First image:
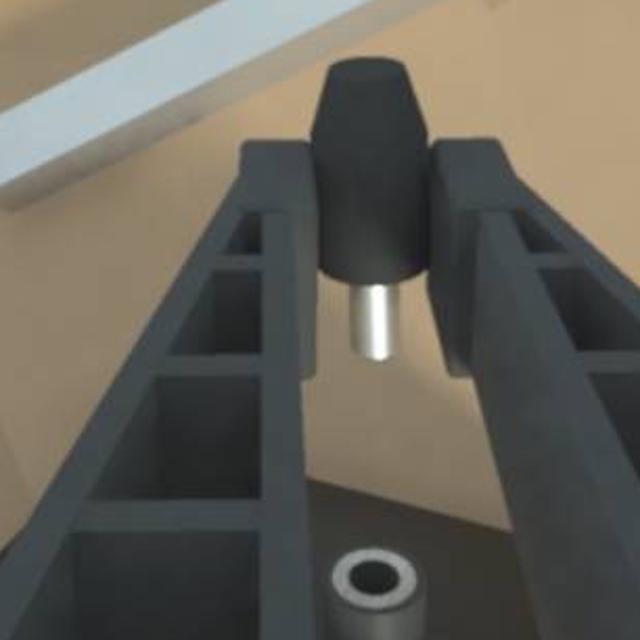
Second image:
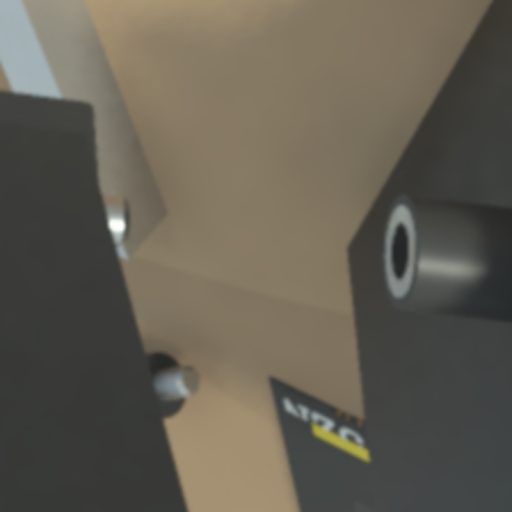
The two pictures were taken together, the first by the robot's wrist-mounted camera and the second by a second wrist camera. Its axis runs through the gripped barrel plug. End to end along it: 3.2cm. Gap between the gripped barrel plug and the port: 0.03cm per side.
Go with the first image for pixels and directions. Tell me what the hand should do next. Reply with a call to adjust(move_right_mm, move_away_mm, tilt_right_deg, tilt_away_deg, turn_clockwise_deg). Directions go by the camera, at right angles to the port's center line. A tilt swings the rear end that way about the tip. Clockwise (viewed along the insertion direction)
adjust(-0.1, 0.7, 2, 0, 0)
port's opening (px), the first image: (374, 577)
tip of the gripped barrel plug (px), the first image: (376, 351)
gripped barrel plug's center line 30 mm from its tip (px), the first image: (367, 89)
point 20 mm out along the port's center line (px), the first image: (374, 426)
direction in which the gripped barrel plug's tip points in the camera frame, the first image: [0.05, 0.96, 0.28]
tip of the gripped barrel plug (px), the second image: (128, 221)
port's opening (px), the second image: (400, 251)
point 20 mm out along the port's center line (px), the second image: (217, 228)
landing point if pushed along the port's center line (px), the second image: (402, 255)
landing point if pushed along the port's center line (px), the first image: (374, 582)
